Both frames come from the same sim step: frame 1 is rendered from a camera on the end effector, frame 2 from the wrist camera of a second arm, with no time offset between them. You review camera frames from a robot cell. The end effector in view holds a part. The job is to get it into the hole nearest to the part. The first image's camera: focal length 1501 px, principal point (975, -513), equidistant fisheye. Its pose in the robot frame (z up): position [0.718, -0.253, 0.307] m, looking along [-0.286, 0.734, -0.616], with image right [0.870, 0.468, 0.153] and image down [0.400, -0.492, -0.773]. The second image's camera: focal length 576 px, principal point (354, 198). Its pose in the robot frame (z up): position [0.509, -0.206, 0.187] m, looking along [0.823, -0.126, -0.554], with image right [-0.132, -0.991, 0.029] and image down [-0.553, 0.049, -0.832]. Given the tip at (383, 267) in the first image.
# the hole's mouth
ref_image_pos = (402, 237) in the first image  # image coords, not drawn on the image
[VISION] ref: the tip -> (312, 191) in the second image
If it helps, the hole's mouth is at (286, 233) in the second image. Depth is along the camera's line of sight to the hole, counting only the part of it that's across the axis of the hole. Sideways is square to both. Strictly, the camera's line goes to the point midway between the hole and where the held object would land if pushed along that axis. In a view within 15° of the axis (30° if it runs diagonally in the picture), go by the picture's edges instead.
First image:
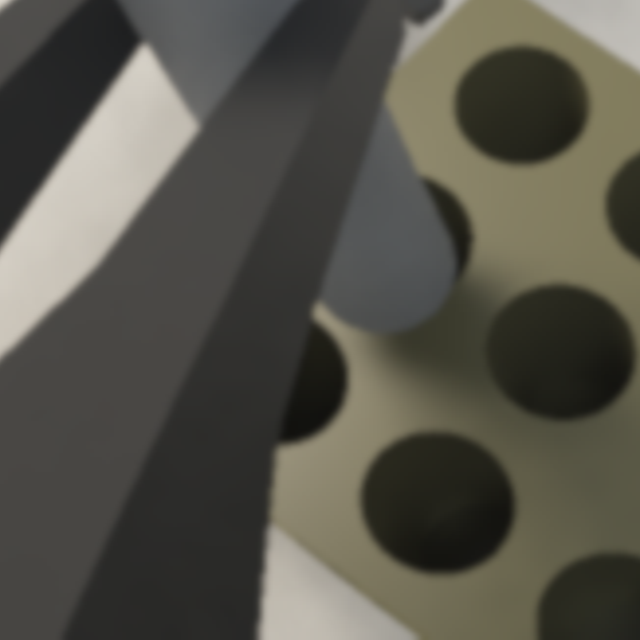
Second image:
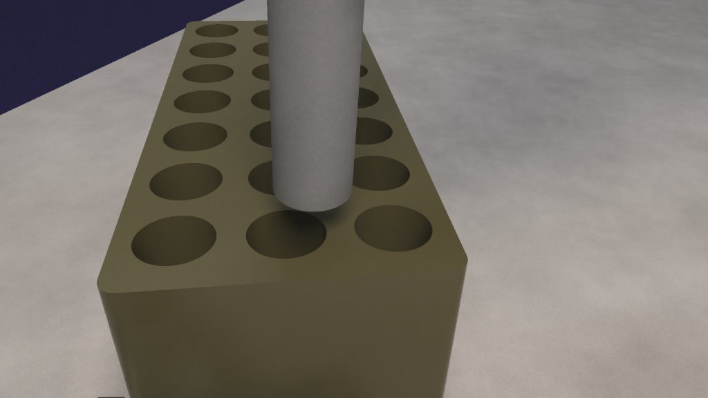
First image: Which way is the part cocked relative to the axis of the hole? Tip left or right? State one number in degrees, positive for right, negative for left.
2
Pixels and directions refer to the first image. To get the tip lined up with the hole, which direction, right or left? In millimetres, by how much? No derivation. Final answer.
Right, 4.5 mm
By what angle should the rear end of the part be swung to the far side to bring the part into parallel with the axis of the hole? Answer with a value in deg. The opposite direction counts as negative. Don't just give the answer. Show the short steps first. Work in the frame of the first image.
If it were straight, the part would be seen about 23° from end-on
It's seen about 25° from end-on
Its rear end leans 25 - 23 = 2° to the far side, so its tip points to the near side
=> -2
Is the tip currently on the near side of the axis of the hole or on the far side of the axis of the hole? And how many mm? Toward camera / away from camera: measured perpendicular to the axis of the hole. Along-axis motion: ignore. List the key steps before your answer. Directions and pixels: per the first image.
The first image: tip at (383, 267), hole at (402, 237)
The second image: tip at (312, 191), hole at (286, 233)
Let g be the gap along the axis, d the offset away from the first image's camera, and s the offset to the right in the first image
s ≈ -4.5 mm
In the first image it looks -3.2 mm out along the axis: 0.4 g + 0.91 d + 0.02 s = -3.2
In the second image it looks 10.8 mm out along the axis: 0.8 g - 0.54 d + 0.27 s = 10.8
Solving: g = 9.8 mm, d = -7.7 mm
=> Near side, 7.7 mm
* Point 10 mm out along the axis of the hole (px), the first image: (391, 211)
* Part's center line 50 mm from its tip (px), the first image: (290, 106)
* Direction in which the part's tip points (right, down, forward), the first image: [-0.11, 0.78, 0.62]
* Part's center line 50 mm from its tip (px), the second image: (315, 6)
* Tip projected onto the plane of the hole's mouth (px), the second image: (313, 221)
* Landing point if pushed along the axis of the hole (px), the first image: (394, 291)
